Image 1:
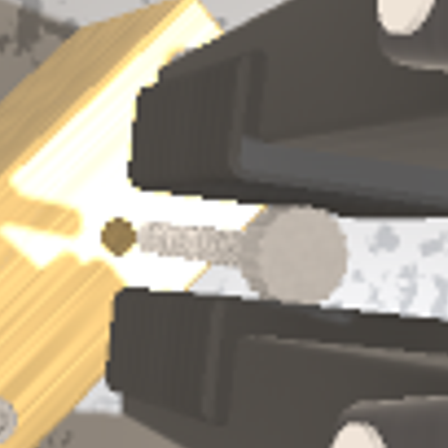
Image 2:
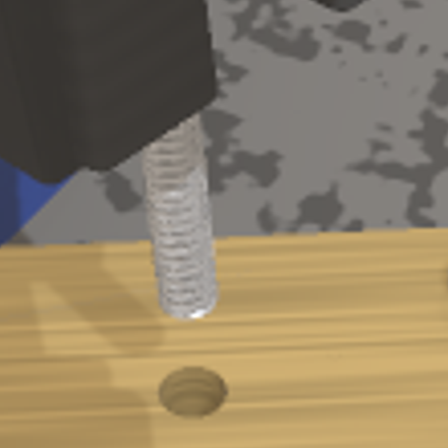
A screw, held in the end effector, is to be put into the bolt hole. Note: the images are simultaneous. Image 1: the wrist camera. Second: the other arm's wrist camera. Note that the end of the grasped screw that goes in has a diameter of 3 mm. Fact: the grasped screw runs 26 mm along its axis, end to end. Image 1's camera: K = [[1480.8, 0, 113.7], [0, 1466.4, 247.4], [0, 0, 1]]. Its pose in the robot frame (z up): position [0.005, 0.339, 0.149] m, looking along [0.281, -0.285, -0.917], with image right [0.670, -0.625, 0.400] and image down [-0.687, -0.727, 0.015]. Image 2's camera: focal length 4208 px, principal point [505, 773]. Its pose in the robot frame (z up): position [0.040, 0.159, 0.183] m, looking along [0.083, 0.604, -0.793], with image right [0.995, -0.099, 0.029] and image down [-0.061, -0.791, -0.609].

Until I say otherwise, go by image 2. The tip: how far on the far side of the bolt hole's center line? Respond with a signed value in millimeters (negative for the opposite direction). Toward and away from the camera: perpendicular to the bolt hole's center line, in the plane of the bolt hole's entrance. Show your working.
Image 2: tip at [188, 299], bolt hole at [192, 392]
Image 1: tip at [150, 237], bolt hole at [118, 236]
Let g be the gap along the axis, d the offset away from image 2's camera, and s the offset to the right in image 2
s ≈ 0.0 mm
In image 2 it looks 4.5 mm out along the axis: 0.68 g + 0.73 d = 4.5
In image 1 it looks 2.7 mm out along the axis: 0.4 g - 0.62 d + 0.67 s = 2.7
Solving: g = 6.7 mm, d = -0.1 mm
Final answer: -0.1

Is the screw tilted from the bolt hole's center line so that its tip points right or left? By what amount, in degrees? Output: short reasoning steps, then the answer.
Tip at [188, 299]
10 mm back along its center line: [172, 152]
If it were straight, that would be at [182, 149]
The difference has a component of 9.7 px left
At about 21.48 px/mm, that's 9.7 / 21.48 = 0.5 mm
Its back end leans asin(0.5 / 10) = 3° that way, so its tip points right
Final answer: 3 deg right

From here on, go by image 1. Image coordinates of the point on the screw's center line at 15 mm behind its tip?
[229, 247]

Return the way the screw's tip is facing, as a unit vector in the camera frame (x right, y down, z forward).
[-0.38, -0.06, 0.92]

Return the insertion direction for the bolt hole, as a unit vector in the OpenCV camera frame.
[-0.40, -0.02, 0.92]

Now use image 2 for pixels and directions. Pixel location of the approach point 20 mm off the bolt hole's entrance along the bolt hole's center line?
[179, 96]

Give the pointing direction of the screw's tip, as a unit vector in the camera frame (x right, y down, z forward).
[0.01, 0.59, 0.80]

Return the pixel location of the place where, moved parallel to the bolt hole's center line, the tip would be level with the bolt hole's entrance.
[192, 392]

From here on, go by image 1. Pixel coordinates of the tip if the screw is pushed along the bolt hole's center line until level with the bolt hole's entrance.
[118, 237]

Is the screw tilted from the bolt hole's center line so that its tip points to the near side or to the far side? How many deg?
1 deg to the far side
